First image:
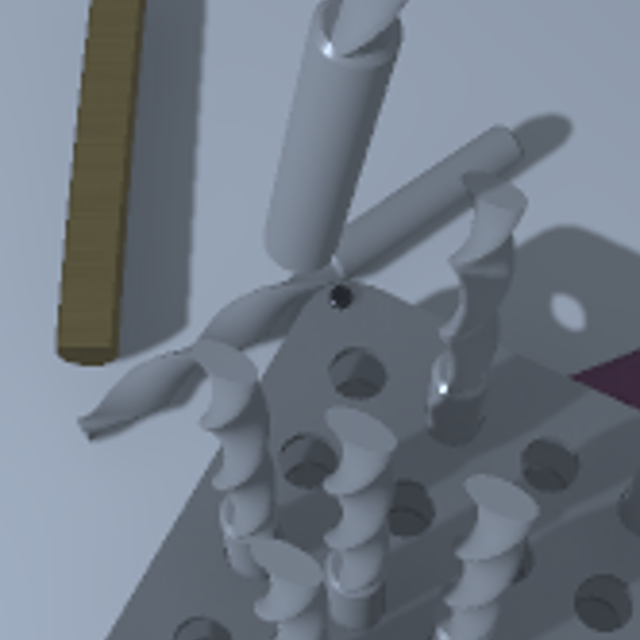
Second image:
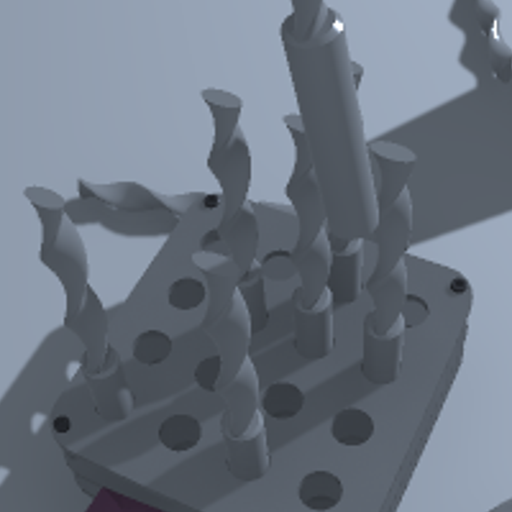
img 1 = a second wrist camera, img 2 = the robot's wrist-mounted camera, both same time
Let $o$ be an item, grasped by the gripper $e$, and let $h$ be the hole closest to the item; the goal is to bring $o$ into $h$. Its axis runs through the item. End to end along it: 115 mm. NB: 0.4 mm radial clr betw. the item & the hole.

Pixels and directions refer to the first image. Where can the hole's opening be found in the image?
(308, 460)

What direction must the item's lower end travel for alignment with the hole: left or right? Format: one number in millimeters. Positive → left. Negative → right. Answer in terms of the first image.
0.2

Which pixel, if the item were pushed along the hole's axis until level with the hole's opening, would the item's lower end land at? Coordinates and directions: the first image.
(309, 460)

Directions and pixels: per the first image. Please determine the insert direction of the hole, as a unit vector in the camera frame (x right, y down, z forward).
[-0.09, 0.52, 0.85]

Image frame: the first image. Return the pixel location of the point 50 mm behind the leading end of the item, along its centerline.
(356, 32)

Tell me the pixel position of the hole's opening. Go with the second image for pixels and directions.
(352, 426)

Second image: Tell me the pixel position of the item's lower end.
(354, 222)

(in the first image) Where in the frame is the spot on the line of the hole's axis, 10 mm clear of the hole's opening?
(307, 441)

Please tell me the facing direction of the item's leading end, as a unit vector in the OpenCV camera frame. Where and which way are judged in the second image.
[0.17, 0.72, 0.68]

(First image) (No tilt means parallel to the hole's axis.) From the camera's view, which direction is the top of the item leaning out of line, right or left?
Right

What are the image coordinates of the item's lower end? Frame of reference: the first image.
(299, 242)

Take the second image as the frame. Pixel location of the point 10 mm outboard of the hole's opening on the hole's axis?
(352, 408)

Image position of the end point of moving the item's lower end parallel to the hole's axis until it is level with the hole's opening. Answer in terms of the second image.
(351, 427)

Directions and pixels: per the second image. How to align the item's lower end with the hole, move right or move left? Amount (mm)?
right, 0.2 mm
